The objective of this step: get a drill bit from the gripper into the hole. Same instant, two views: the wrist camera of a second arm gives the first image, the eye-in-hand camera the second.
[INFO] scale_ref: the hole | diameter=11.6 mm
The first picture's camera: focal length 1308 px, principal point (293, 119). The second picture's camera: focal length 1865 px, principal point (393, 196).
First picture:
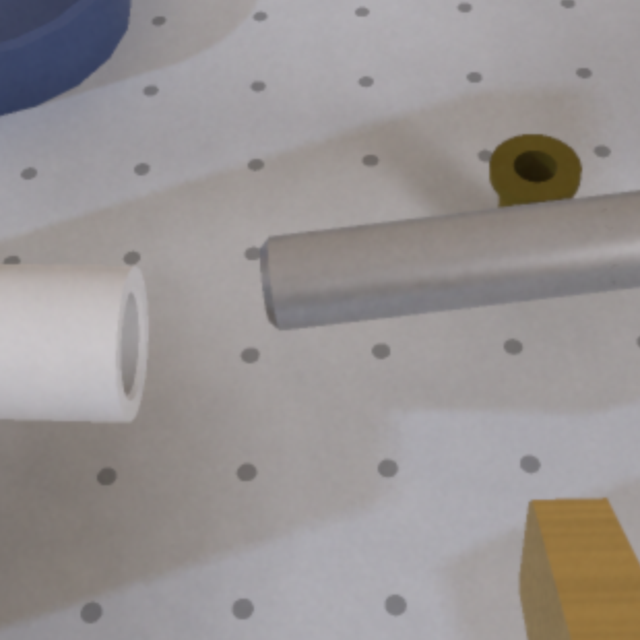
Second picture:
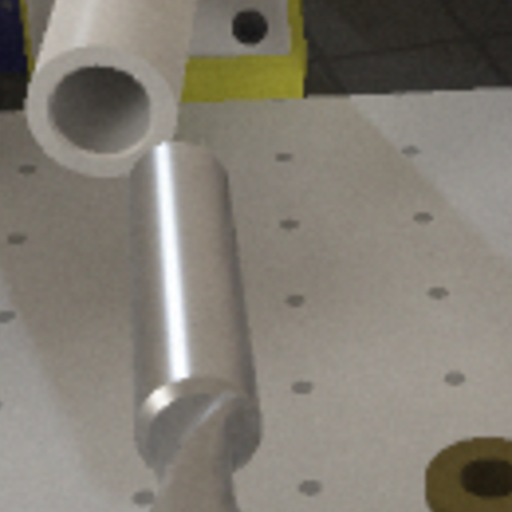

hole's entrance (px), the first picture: (133, 343)
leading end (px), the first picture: (265, 284)
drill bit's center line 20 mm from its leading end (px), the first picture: (434, 263)
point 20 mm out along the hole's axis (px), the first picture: (310, 347)
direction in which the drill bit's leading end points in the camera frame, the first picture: [-0.99, 0.13, 0.06]
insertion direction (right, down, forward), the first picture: [-1.00, -0.01, 0.09]
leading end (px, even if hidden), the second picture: (177, 183)
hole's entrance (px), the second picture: (101, 112)
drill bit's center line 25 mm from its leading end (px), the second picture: (187, 297)
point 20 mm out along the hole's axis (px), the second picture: (80, 203)
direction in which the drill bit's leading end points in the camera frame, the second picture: [-0.14, -0.45, 0.88]
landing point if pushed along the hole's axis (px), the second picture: (186, 121)
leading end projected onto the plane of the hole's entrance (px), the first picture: (147, 282)
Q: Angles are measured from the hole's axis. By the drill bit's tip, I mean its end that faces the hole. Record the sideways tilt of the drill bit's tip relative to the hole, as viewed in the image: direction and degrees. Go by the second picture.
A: Left, 6°
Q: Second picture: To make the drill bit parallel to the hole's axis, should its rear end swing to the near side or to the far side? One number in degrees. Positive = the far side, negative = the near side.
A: +6
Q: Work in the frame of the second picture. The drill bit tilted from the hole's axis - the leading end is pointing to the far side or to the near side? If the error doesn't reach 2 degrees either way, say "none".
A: far side
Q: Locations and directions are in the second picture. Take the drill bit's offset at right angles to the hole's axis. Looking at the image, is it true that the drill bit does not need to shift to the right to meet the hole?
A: Yes
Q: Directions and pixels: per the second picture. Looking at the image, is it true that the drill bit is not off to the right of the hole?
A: No
